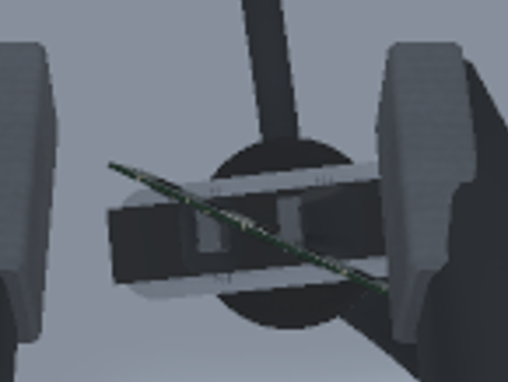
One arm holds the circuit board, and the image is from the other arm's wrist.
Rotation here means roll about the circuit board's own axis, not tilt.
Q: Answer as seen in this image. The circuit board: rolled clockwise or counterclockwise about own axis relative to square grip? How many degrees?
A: clockwise, 30.9 deg
